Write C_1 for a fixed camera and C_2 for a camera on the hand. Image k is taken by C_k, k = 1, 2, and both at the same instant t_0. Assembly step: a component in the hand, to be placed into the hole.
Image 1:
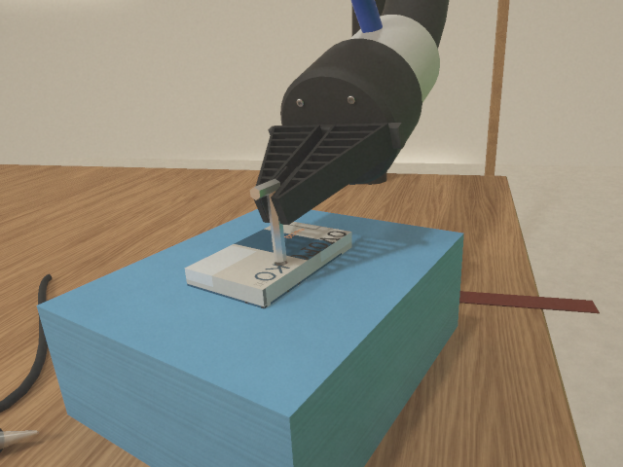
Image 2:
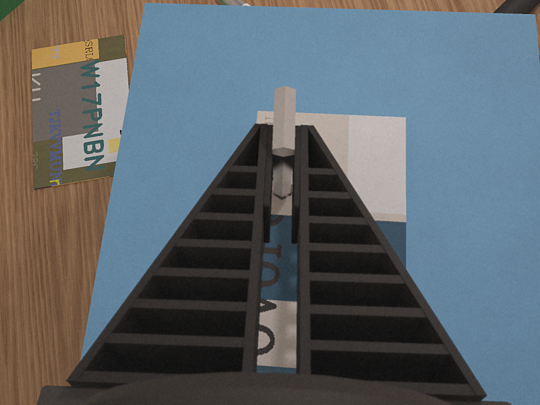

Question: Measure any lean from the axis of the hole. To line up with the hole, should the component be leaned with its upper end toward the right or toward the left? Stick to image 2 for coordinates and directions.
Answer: Its upper end should be leaned toward the left.
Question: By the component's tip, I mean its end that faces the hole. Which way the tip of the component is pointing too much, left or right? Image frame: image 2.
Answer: It points too much to the left.
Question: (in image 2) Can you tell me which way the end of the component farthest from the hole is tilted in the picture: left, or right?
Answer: Right
